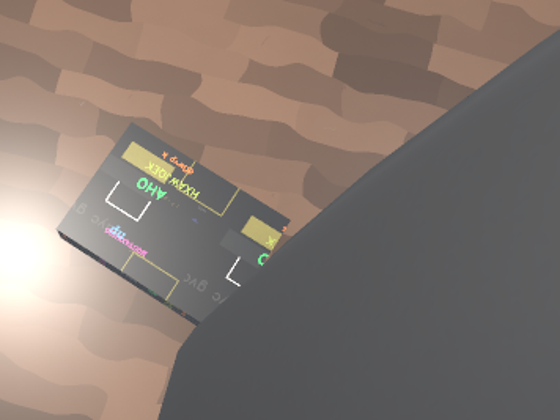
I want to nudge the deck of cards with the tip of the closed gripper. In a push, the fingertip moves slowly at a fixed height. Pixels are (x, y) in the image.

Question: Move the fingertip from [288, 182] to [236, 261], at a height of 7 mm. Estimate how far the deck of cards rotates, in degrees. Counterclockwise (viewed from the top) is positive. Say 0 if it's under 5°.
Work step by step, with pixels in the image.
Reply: In the image, it goes mostly down.
The center of mass is at [173, 229].
The push's line passes right of the center of mass.
Pushing down, right of the center of mass, turns it clockwise.
Answer: -29
